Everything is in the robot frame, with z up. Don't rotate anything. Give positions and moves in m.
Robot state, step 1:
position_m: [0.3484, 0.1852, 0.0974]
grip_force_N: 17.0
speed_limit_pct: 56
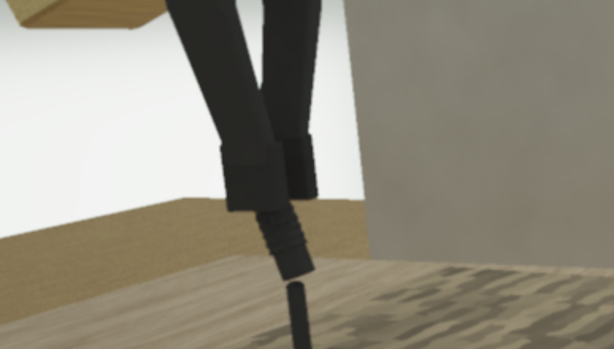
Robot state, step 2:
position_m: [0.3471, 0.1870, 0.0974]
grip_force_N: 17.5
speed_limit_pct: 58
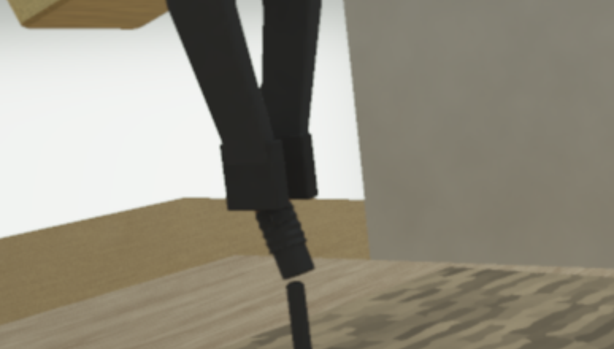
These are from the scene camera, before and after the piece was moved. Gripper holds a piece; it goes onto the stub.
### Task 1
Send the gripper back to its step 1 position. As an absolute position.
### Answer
[0.3484, 0.1852, 0.0974]
